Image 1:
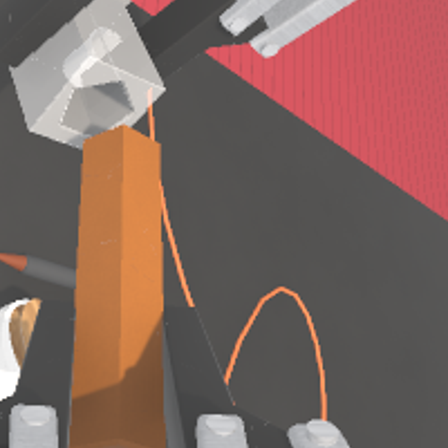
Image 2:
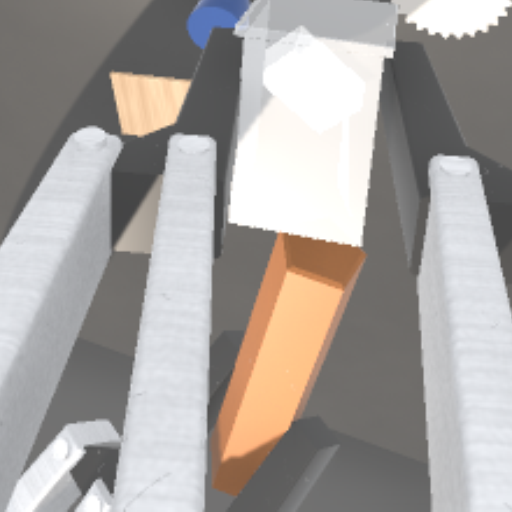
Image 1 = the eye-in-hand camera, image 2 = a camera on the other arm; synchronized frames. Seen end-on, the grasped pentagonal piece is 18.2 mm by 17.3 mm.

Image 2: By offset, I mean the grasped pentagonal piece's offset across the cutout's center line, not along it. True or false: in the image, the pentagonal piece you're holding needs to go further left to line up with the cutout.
True
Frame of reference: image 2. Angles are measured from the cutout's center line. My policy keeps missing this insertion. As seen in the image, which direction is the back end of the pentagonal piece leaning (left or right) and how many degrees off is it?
Left, 10 degrees
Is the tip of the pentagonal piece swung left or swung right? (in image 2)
It's swung right.
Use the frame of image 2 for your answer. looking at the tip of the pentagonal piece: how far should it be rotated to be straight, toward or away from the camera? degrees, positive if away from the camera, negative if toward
+14°
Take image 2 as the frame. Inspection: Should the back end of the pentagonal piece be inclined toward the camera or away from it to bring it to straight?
The back end should be inclined 14° toward the camera.
